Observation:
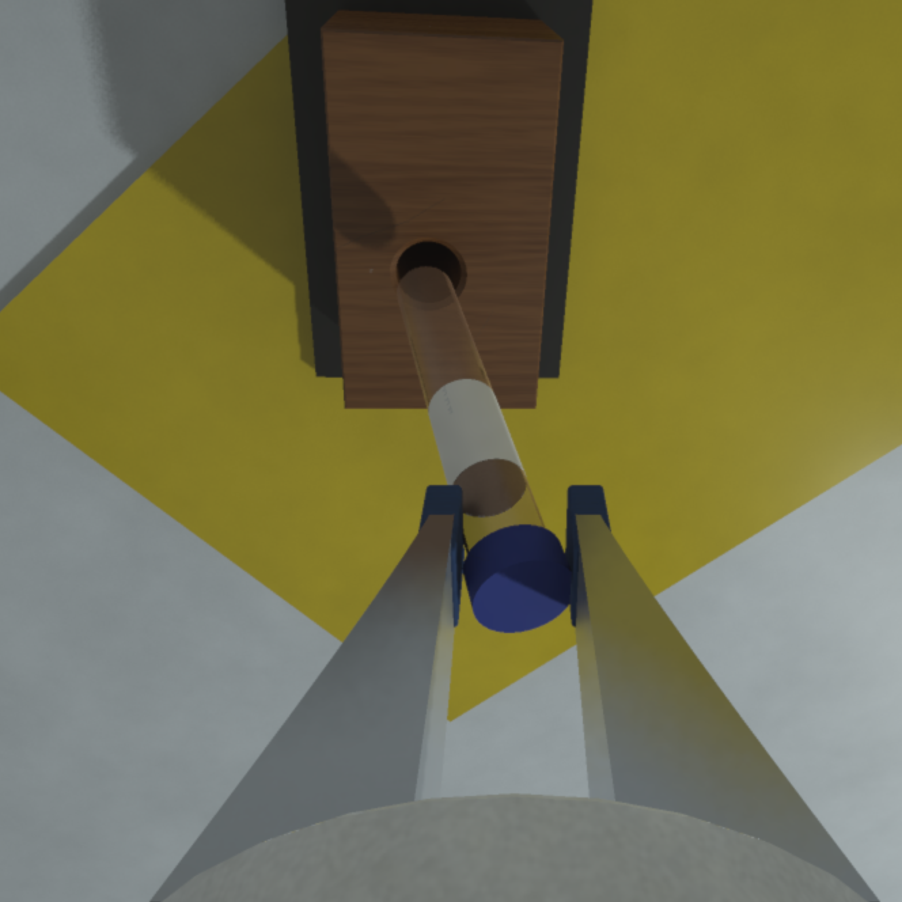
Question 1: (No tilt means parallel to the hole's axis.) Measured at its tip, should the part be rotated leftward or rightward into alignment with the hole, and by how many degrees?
Rightward, 9°
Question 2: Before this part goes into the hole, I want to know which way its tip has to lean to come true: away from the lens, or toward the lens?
Away from the lens
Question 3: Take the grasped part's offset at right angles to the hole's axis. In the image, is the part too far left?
Yes
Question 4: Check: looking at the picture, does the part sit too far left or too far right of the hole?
Too far left
